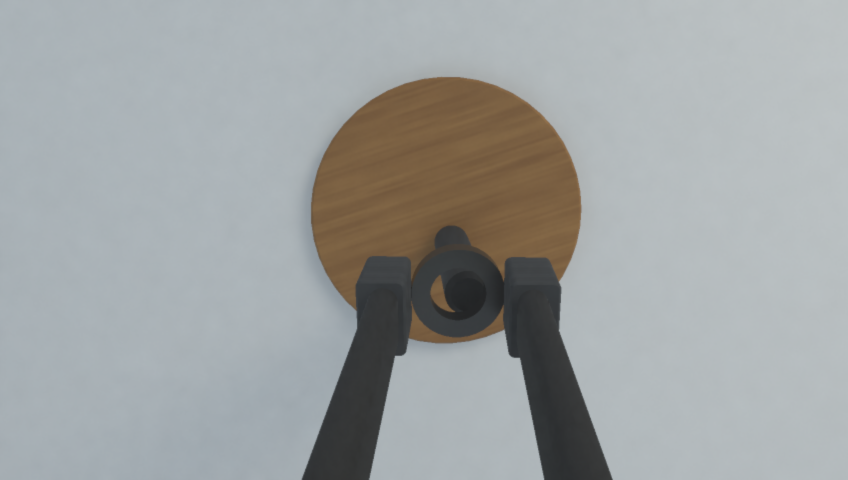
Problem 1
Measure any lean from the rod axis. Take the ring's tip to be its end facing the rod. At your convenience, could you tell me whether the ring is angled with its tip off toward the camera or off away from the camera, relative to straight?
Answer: Toward
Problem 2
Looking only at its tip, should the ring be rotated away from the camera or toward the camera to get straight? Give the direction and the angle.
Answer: Away from the camera, 4°
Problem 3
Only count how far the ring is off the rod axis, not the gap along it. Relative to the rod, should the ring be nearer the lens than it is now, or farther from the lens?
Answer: Farther
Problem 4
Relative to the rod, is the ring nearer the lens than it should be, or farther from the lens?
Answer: Nearer
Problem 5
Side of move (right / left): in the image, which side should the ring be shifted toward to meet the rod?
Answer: Right
